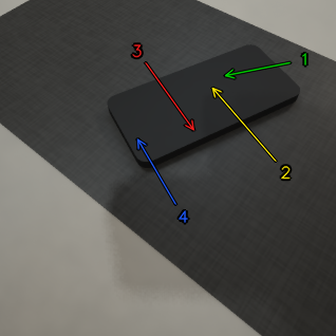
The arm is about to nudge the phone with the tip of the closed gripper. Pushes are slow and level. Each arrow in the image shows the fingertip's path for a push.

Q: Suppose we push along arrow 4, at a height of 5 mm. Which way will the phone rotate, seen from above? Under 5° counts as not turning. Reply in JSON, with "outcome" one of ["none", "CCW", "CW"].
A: {"outcome": "CW"}
